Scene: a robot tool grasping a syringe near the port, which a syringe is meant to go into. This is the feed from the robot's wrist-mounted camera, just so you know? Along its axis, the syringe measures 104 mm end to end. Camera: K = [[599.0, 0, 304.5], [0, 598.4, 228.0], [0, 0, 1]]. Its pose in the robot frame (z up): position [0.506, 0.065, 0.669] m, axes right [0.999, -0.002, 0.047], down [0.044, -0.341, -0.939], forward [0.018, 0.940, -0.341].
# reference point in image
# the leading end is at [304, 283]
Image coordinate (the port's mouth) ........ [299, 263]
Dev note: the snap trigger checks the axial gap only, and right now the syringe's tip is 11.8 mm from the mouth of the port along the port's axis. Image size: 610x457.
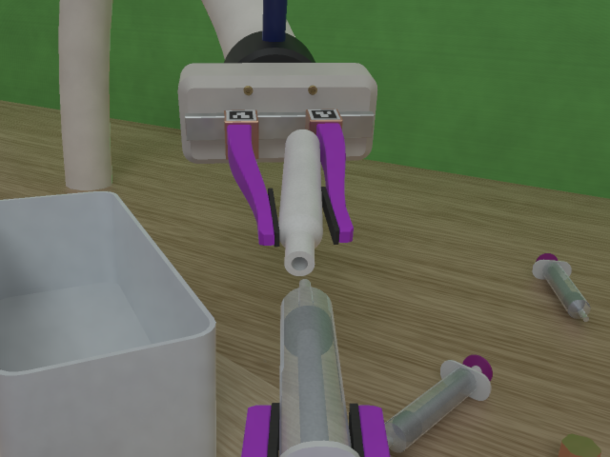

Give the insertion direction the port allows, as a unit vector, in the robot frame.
[0.00, 0.98, 0.19]
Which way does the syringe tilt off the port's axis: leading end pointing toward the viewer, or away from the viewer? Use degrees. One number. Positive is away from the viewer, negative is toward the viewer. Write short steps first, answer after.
If it were straight, the syringe would be seen about 36° from end-on
It's seen about 30° from end-on
Its back end leans 36 - 30 = 6° toward the viewer, so its leading end points away from the viewer
=> 6
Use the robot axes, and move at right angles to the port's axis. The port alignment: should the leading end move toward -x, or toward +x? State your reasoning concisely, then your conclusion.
Move to the right ≈ -1.9 mm, along [1.00, -0.01, 0.03]
Move away from the viewer ≈ 0.0 mm, along [0.03, 0.19, -0.98]
x: -1.9 × 1.0 + 0.0 × 0.03 = -1.9 mm
=> -x
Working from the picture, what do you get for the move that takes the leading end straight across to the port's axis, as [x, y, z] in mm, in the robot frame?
[-1.9, 0.0, 0.0]
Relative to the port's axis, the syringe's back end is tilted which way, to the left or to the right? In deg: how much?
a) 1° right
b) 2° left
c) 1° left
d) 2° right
d
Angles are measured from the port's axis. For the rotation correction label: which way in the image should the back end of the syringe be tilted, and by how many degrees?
Left, 2°
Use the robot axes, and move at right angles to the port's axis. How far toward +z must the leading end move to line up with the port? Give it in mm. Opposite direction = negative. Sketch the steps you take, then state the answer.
Move to the right ≈ -1.9 mm, along [1.00, -0.01, 0.03]
Move away from the viewer ≈ 0.0 mm, along [0.03, 0.19, -0.98]
z: -1.9 × 0.03 + 0.0 × -0.98 = -0.1 mm
=> -0.1
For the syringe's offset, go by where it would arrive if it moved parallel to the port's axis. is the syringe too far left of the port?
no
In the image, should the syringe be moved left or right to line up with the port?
Left
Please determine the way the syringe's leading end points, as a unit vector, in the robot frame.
[-0.03, 1.00, 0.08]
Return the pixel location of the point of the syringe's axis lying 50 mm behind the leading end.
[311, 380]
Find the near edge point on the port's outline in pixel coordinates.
[299, 256]
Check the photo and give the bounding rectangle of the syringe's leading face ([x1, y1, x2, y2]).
[299, 278, 310, 288]
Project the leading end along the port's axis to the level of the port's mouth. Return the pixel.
[305, 264]
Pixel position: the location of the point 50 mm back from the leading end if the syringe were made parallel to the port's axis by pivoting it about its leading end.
[303, 397]
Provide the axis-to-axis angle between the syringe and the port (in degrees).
7°
